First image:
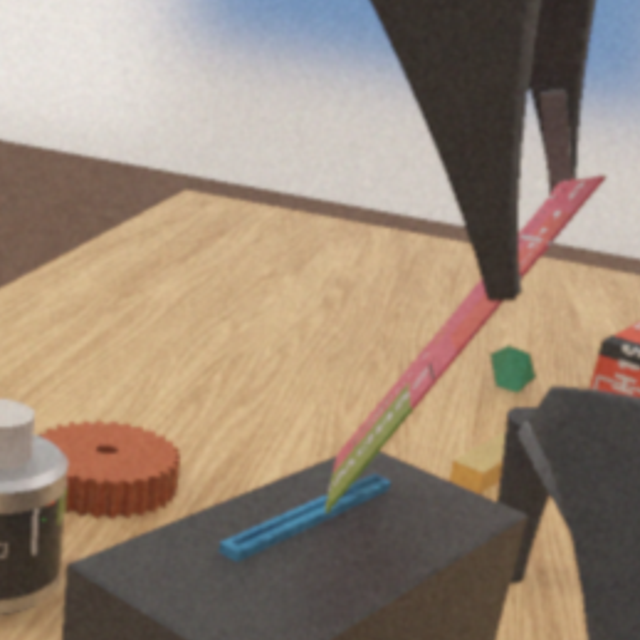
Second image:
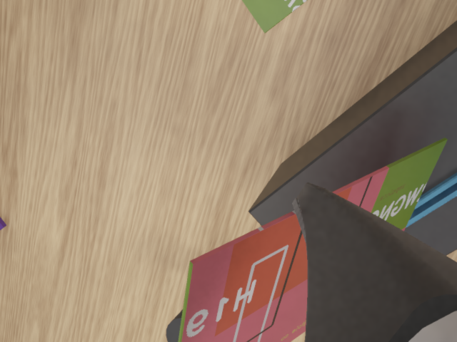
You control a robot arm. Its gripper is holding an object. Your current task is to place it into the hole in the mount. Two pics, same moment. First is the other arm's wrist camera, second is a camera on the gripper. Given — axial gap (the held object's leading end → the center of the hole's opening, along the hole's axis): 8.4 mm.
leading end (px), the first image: (332, 480)
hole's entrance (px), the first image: (313, 508)
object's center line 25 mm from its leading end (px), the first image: (401, 397)
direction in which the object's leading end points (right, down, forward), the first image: [-0.62, 0.76, 0.19]
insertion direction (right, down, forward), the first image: [-0.15, 0.91, 0.38]
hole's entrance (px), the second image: (420, 209)
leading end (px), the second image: (410, 213)
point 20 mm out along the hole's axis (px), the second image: (422, 239)
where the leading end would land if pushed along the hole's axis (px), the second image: (410, 202)
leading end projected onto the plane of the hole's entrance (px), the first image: (327, 513)
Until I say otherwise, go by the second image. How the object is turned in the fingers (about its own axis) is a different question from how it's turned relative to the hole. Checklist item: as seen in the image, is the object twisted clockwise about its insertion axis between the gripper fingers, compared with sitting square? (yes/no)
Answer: No
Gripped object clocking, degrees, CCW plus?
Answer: +2.7°
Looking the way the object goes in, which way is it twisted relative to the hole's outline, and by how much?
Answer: Counterclockwise, 29.5°
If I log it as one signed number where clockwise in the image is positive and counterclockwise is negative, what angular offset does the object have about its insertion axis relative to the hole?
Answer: -29.5°
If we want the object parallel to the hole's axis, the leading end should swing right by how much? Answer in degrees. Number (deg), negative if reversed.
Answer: -30.5
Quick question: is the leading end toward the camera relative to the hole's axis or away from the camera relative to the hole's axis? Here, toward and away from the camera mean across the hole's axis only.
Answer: toward
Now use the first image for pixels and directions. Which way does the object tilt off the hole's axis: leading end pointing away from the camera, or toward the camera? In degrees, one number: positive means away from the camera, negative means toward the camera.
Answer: -9.6
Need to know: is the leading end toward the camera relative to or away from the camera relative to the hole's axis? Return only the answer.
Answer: toward
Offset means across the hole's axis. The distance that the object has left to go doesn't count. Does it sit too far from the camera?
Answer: No.
